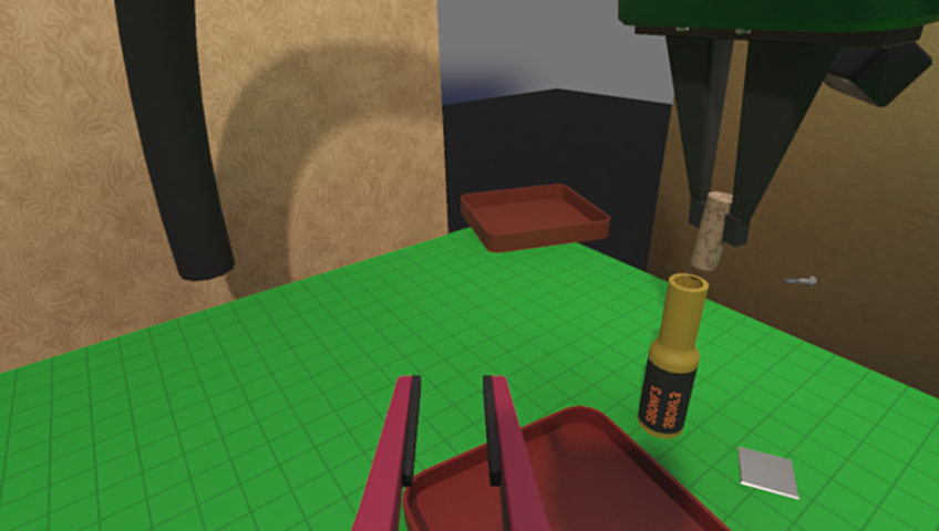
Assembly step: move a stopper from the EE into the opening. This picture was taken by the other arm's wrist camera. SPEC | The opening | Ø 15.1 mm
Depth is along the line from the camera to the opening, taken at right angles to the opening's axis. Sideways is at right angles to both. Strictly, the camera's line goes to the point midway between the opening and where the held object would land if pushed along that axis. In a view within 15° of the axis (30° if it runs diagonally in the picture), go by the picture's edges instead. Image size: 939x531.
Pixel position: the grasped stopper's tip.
x=703, y=264

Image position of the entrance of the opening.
x=688, y=282

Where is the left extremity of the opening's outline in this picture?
x=674, y=279

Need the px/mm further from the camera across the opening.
0.8

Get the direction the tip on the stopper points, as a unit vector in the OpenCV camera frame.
[-0.06, 0.88, 0.47]

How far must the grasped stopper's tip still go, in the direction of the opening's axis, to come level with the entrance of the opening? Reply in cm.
1.19 cm

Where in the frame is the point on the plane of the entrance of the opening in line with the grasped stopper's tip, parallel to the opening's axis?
x=698, y=284

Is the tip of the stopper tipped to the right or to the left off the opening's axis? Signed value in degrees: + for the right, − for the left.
-5

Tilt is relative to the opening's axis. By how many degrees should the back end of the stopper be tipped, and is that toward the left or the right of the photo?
5°, toward the left.

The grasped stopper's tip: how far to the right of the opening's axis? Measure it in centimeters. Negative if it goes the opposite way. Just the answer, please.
0.53

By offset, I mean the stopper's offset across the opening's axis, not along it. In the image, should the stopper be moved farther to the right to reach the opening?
No

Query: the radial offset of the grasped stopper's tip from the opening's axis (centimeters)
0.53
